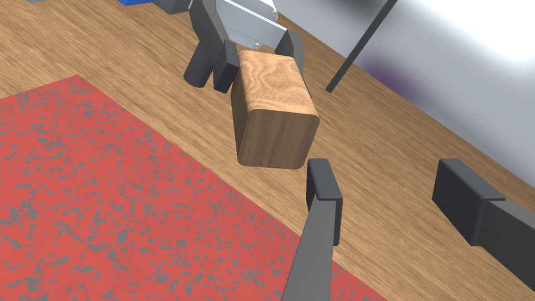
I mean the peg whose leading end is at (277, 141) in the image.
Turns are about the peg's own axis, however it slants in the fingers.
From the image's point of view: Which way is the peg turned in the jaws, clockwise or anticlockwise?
Anticlockwise
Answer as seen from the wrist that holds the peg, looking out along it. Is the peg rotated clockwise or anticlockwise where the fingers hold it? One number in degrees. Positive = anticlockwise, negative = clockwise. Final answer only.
-16
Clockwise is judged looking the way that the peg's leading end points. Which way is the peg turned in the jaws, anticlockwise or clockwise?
Clockwise
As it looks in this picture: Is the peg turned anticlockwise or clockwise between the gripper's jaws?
Anticlockwise
